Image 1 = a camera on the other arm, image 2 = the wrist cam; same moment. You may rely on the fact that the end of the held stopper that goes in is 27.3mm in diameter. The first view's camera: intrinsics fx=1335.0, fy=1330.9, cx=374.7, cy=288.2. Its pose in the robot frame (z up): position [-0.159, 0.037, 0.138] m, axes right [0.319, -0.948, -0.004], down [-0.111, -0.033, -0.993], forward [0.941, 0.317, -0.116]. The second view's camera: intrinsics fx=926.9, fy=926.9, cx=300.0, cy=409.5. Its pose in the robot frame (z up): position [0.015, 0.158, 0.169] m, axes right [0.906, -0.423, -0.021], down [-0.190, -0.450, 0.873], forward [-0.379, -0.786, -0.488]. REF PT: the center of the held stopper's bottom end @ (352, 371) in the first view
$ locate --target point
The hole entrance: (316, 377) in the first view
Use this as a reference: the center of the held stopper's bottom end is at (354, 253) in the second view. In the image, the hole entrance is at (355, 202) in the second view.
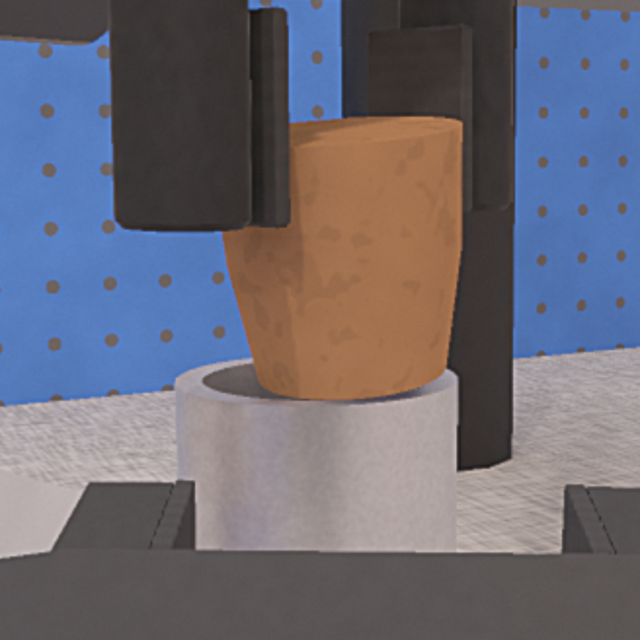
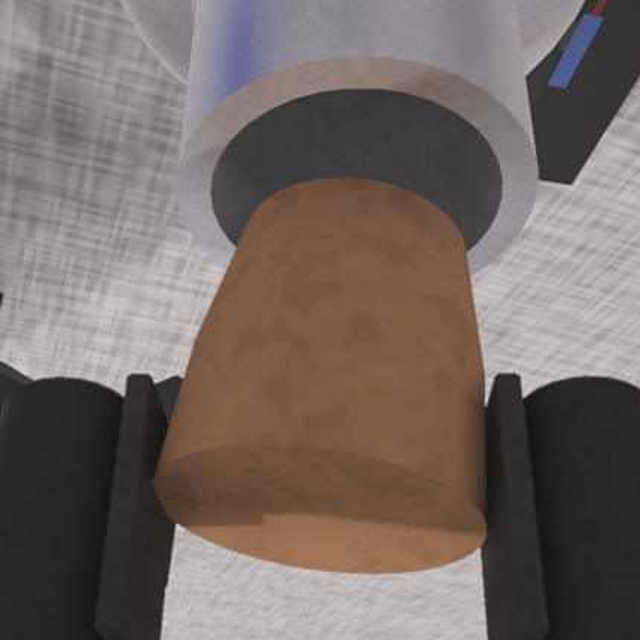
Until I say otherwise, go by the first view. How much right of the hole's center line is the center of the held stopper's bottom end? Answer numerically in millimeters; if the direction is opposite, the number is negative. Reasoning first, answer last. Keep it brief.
Leading end at (352, 371), hole at (316, 377)
Gap along the axis ≈ 1.5 mm
Pushed straight in, it lands at (352, 383)
Its miss has a component of 35.4 px right
Scale that way ≈ 8.33 px/mm
Offset = 35.4 / 8.33 = 4.2 mm
So: +4.2

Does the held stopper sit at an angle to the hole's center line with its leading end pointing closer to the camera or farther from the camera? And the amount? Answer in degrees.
6° farther

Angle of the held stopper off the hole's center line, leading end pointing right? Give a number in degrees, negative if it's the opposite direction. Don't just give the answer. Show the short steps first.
Leading end at (352, 371)
20 mm back along its center line: (340, 205)
If it were straight, that would be at (351, 202)
The difference has a component of 10.9 px left
At about 8.62 px/mm, that's 10.9 / 8.62 = 1.3 mm
Its tail end leans asin(1.3 / 20) = 4° that way, so its leading end points right
So: +4

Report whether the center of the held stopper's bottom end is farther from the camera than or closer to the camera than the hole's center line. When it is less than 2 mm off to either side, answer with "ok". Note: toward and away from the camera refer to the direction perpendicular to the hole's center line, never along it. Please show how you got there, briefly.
The first view: leading end at (352, 371), hole at (316, 377)
The second view: leading end at (354, 253), hole at (355, 202)
Let g be the gap along the axis, d the offset away from the first view's camera, and s the offset to the right in the first view
s ≈ 4.2 mm
In the first view it looks 0.7 mm out along the axis: 0.98 g + 0.18 d = 0.7
In the second view it looks -0.2 mm across the axis (right is positive): 0.74 d + 0.67 s = -0.2
Solving: g = 1.5 mm, d = -4.1 mm
So: Closer
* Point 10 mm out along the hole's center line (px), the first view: (316, 296)
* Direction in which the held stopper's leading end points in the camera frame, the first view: [0.06, 0.97, 0.22]
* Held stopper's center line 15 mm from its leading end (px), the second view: (336, 382)
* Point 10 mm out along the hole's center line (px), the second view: (356, 286)
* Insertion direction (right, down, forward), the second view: [0.02, -0.87, 0.49]
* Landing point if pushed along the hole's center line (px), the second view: (354, 242)

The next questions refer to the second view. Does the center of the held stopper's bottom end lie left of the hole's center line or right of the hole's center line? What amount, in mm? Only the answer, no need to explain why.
0.2 mm left
